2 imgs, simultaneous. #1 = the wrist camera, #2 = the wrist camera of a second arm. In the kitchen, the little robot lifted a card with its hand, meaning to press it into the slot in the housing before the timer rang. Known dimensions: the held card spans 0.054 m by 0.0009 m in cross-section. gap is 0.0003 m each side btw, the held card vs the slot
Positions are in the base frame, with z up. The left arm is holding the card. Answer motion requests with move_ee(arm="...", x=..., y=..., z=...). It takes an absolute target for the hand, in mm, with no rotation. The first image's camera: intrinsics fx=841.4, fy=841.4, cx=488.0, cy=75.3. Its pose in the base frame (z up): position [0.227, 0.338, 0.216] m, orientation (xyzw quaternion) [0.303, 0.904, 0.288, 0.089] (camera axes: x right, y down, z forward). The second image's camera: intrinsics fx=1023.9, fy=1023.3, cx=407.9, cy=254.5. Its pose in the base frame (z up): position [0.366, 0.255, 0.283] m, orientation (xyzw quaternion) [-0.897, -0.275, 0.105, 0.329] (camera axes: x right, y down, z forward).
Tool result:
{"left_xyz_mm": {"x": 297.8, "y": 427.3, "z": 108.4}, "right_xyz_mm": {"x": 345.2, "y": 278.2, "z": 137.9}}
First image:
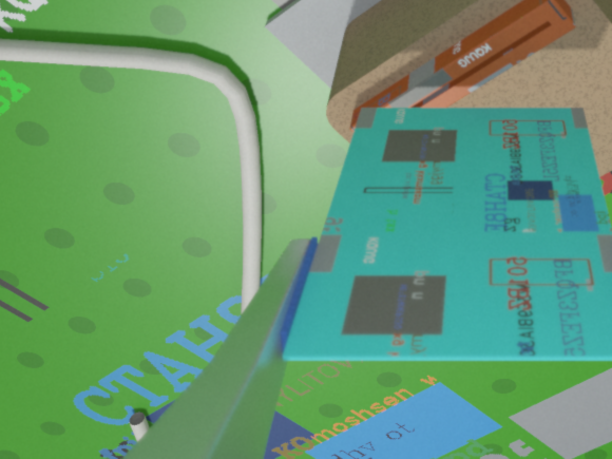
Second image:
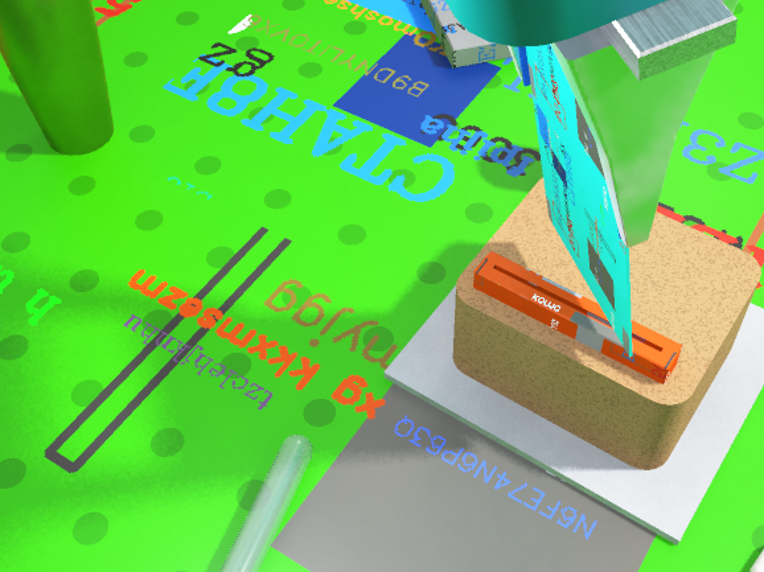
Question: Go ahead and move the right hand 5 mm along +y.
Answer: move_ee(arm="right", x=345.2, y=283.2, z=137.9)

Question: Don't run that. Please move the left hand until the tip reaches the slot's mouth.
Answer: move_ee(arm="left", x=297.5, y=421.2, z=103.6)
